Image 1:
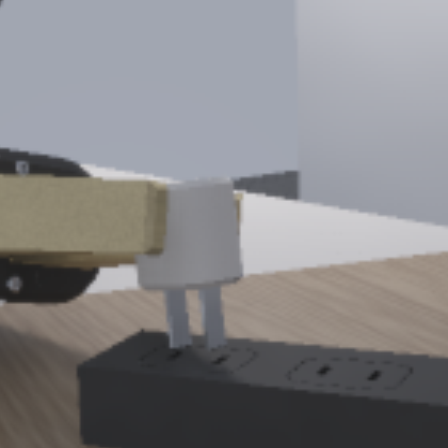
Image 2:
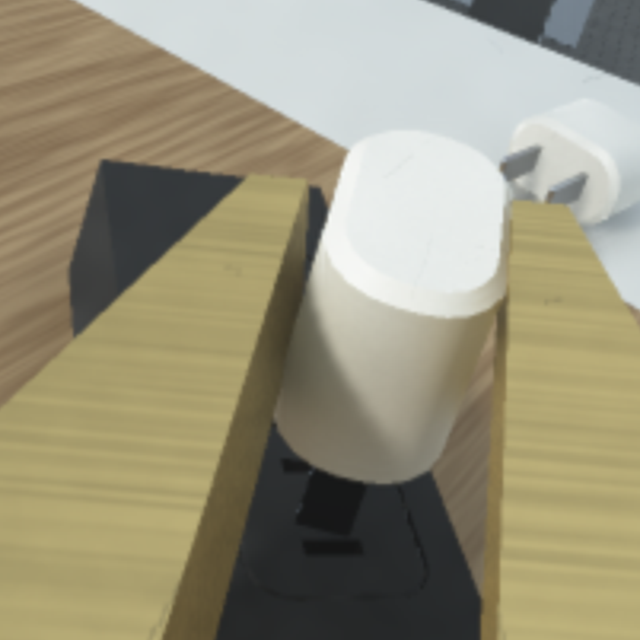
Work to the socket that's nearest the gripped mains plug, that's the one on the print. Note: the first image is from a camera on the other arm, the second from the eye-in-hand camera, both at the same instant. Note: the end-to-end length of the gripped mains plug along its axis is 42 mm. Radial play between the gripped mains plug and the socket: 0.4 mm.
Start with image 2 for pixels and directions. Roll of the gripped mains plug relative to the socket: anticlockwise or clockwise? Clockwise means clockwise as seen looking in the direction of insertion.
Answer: clockwise

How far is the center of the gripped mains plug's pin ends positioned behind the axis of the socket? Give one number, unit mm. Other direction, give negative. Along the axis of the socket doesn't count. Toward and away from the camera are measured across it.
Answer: +0.8

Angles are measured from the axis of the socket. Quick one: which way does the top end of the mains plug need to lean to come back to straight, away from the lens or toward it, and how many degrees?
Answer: Away from the lens, 9°

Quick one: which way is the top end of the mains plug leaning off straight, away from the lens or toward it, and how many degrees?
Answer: Toward the lens, 9°

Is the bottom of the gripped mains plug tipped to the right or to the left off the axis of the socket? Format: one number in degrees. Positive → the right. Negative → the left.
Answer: +1
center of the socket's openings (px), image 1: (197, 357)
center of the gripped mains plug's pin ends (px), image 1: (198, 348)
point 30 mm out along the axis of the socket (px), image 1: (194, 242)
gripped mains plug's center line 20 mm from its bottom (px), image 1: (189, 269)
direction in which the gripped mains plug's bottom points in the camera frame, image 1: [0.12, 0.99, 0.09]
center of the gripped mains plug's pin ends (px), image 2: (331, 482)
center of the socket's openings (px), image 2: (321, 505)
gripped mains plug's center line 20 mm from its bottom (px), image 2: (374, 359)
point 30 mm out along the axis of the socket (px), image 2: (401, 293)
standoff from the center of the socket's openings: 2.8 mm
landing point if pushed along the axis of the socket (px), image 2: (324, 501)
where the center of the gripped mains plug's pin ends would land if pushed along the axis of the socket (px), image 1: (198, 358)
